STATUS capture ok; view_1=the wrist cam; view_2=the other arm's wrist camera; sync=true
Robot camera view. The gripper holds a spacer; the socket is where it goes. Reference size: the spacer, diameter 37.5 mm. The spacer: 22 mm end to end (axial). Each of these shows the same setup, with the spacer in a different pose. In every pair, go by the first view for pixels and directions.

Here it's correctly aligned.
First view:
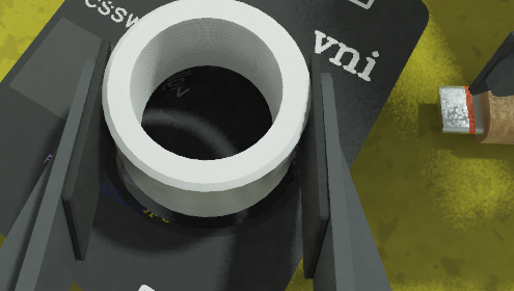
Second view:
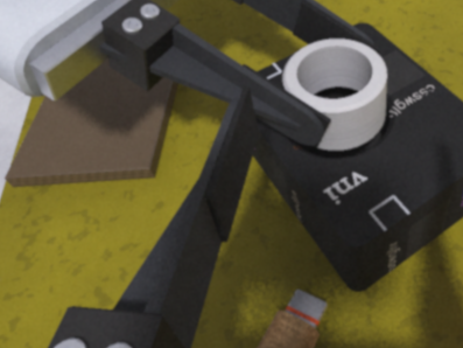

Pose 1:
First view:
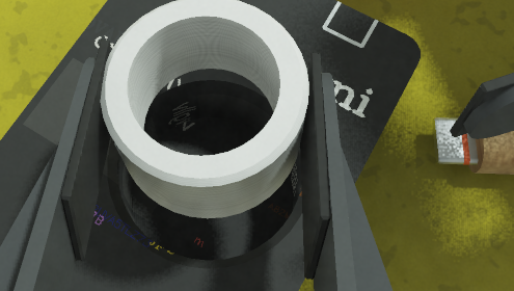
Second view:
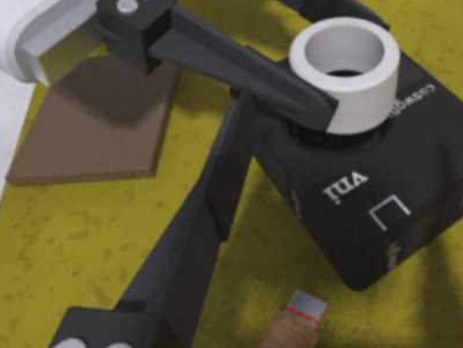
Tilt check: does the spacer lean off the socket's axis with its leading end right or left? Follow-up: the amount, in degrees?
right, 1°
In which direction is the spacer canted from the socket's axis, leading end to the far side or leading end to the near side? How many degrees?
near side, 2°
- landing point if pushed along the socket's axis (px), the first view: (210, 146)

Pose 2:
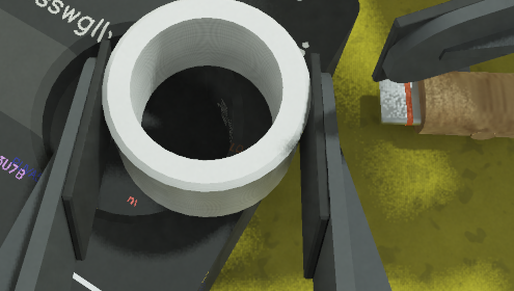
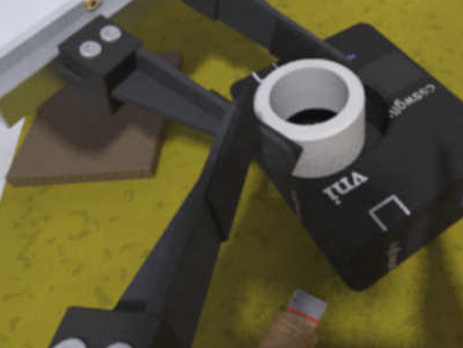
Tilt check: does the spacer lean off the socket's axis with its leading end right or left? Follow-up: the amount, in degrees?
0°
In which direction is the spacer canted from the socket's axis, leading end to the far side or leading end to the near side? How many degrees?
0°
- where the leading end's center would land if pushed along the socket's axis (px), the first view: (206, 128)

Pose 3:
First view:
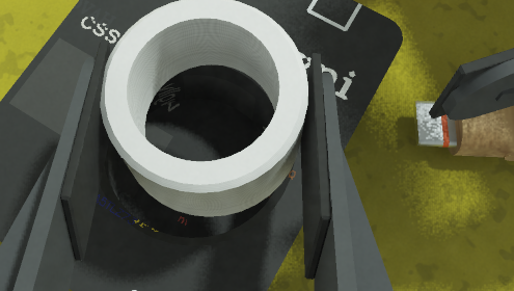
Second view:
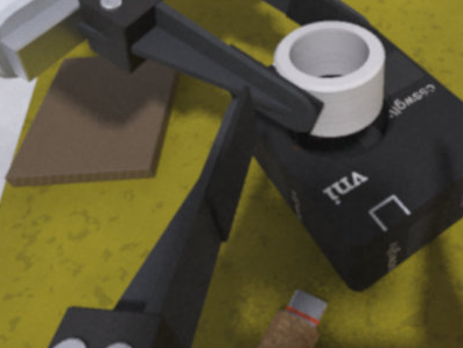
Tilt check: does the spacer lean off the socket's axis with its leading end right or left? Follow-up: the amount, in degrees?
right, 4°
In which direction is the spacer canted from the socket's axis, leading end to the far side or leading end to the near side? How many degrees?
far side, 1°
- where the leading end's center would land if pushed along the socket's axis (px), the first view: (210, 142)

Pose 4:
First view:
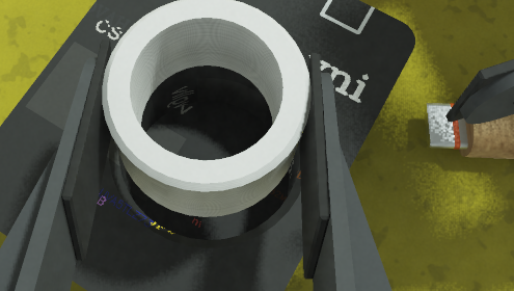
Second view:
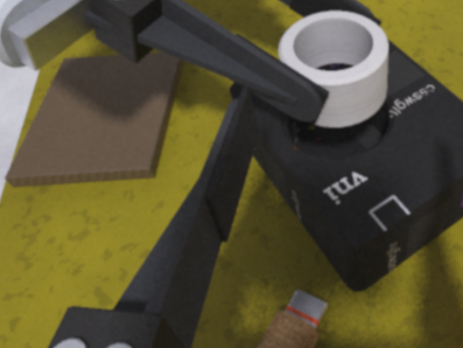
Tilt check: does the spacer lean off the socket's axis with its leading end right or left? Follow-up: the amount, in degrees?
0°
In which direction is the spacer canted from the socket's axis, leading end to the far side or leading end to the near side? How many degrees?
0°
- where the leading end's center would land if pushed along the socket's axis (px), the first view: (207, 144)
